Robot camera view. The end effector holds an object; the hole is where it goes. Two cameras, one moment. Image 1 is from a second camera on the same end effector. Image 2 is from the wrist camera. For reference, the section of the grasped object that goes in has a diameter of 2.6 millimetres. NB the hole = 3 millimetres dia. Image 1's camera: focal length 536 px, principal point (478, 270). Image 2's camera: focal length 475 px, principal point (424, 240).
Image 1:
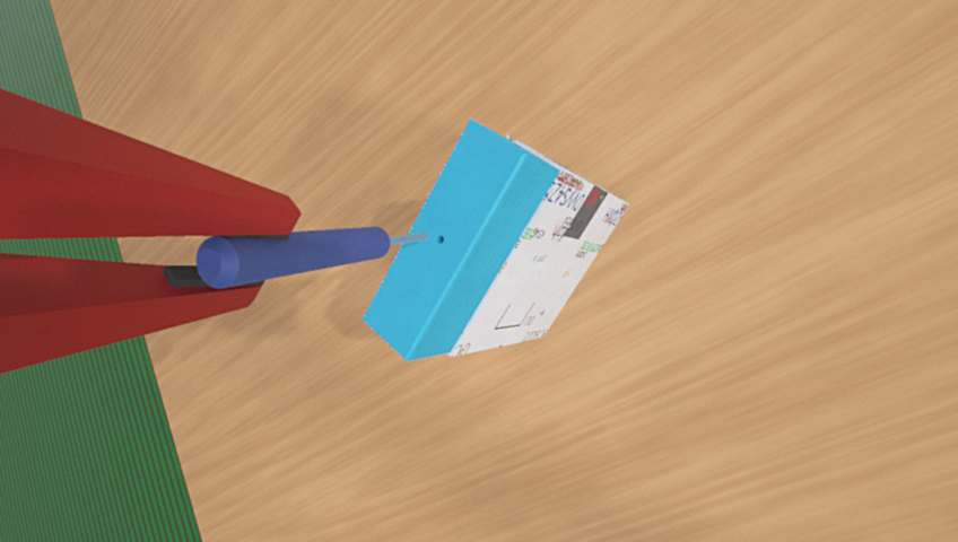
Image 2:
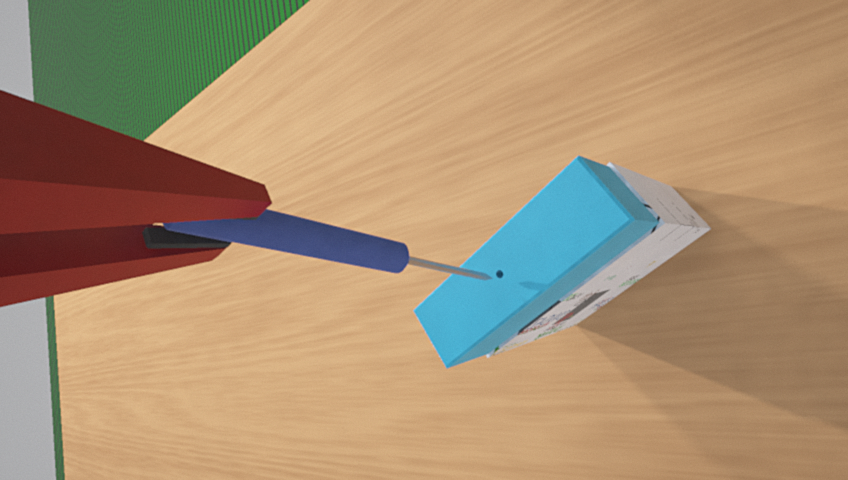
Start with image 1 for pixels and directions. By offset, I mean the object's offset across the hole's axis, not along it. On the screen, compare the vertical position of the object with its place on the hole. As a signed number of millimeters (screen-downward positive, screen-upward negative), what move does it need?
+0.7 mm
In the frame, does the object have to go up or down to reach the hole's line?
It has to go down in the frame.
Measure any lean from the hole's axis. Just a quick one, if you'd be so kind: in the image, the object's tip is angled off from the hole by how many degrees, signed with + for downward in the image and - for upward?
-6°
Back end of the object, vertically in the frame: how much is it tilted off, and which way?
6°, down
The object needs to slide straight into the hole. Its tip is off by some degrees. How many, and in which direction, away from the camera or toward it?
14 degrees, away from the camera.
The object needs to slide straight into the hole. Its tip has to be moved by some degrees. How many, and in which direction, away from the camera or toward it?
14 degrees, toward the camera.
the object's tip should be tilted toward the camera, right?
yes
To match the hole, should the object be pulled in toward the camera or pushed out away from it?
Pulled in
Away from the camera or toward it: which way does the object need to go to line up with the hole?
toward
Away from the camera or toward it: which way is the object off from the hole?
away
